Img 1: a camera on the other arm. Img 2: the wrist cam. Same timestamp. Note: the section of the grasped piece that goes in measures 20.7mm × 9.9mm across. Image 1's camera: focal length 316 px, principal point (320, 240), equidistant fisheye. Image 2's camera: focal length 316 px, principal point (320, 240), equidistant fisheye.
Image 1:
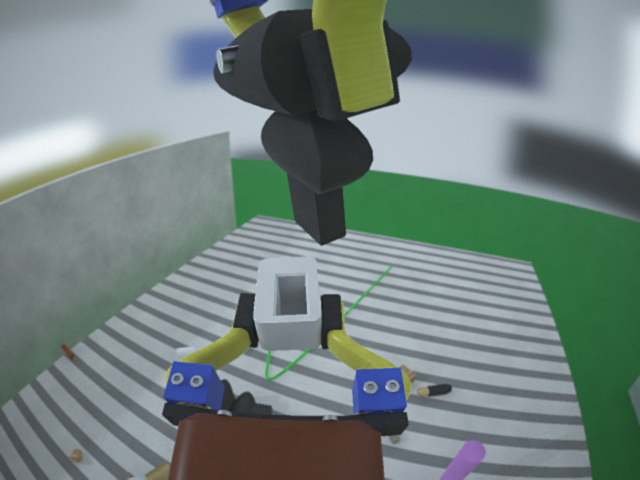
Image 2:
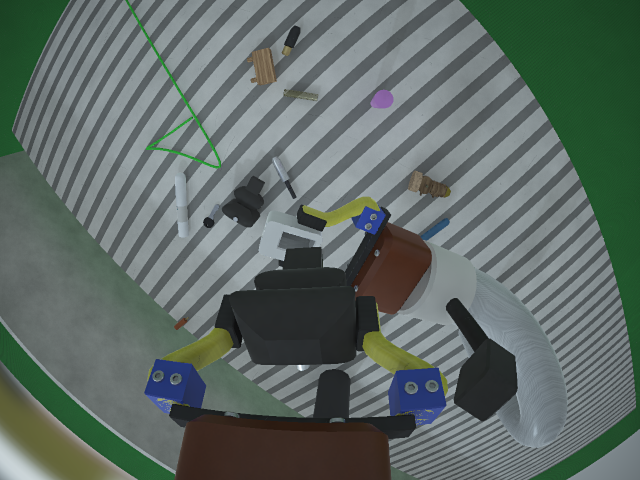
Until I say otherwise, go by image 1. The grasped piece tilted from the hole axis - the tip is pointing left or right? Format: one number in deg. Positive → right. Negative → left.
5.8
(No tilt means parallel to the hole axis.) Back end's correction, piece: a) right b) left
a
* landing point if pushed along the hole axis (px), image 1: (319, 293)
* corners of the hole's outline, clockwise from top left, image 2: (283, 232), (315, 241), (309, 256), (277, 247)
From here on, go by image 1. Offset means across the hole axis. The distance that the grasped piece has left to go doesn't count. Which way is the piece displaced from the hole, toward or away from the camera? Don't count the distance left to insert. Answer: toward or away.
toward
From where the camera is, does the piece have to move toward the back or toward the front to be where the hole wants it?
back
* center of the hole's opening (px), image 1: (291, 292)
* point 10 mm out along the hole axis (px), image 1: (289, 275)
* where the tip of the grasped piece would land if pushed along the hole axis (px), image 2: (303, 230)
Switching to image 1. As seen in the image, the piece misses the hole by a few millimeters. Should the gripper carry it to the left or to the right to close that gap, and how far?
To the left, 12 mm
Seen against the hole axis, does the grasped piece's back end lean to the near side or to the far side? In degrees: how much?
far side, 3.0°
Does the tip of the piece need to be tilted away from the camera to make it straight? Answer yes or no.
yes
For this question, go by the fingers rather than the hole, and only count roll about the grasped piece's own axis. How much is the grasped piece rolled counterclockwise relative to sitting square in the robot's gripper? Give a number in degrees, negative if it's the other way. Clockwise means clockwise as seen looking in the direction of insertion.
4.2
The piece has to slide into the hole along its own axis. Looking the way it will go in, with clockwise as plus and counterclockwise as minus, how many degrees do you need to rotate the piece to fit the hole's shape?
+25.0°
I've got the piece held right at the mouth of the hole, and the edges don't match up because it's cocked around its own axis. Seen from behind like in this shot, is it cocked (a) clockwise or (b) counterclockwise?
b
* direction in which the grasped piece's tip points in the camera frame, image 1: [0.11, 0.83, 0.55]
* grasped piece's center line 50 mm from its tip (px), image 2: (298, 314)
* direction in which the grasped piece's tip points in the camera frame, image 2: [0.02, -0.53, 0.85]
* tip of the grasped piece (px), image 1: (319, 229)
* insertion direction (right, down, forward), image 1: [0.00, 0.81, 0.59]
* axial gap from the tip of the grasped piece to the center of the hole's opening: 33 mm
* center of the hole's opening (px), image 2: (296, 244)
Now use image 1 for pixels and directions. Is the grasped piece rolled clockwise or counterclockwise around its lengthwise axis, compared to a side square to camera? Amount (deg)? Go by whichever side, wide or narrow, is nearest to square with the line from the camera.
counterclockwise, 25.2°
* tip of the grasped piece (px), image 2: (304, 254)
